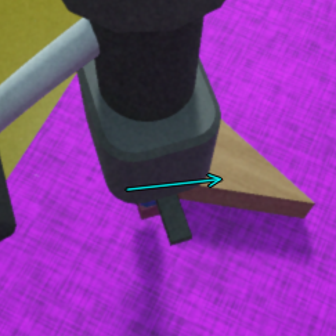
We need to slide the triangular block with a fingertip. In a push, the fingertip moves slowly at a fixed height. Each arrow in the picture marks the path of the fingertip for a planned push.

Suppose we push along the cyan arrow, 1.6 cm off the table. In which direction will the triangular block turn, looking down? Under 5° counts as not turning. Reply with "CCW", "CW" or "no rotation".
CCW
